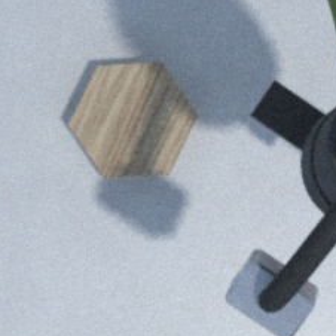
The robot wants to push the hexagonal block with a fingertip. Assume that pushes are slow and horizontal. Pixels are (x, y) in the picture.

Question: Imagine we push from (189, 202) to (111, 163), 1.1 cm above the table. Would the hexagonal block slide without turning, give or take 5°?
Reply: No.
